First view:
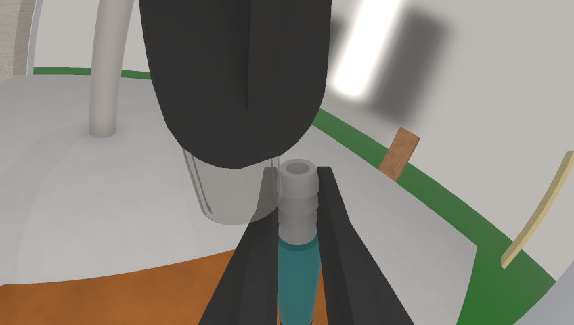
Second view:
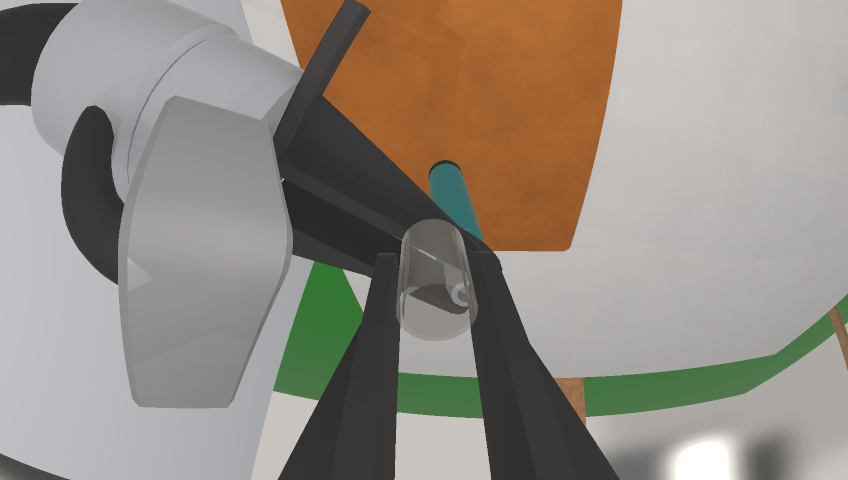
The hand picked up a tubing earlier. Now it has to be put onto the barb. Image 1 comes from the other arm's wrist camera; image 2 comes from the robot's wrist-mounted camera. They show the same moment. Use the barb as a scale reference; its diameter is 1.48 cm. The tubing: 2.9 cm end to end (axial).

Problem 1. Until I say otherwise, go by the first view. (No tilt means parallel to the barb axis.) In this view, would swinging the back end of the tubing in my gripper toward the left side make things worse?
Yes
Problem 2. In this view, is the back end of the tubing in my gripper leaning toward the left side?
Yes
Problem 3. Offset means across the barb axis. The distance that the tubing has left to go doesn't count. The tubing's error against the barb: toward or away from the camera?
Toward
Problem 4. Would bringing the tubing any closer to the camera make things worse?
Yes
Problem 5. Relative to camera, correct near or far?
Far
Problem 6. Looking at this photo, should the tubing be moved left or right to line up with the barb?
It should be moved right.
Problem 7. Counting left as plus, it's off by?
15.1 mm
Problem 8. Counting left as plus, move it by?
-15.1 mm
